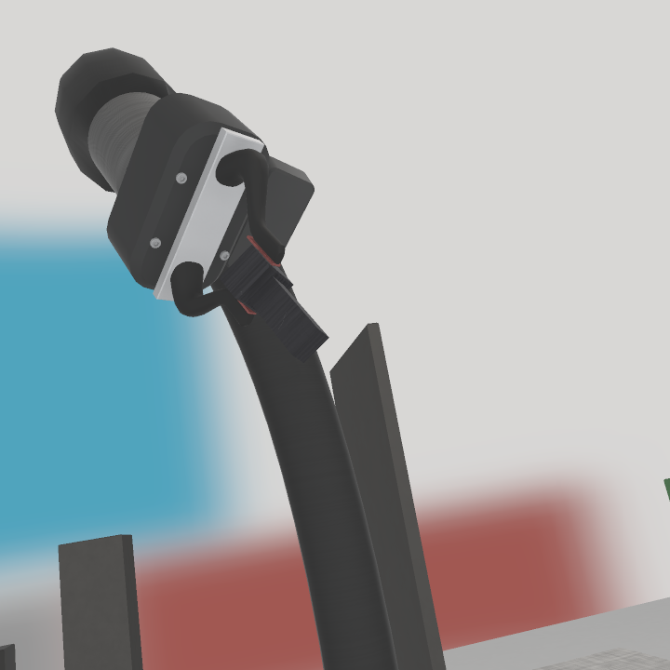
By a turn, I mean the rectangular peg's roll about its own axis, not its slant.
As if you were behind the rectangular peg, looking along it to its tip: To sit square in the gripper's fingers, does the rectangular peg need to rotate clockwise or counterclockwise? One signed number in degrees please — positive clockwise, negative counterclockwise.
23.7
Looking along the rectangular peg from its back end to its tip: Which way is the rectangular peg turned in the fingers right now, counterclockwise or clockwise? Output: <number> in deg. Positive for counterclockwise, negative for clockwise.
23.7
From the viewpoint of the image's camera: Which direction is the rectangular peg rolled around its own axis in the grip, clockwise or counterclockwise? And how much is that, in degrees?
Clockwise, 23.7 deg
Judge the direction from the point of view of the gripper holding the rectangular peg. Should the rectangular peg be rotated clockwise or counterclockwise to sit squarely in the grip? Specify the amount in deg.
Clockwise, 23.7 deg
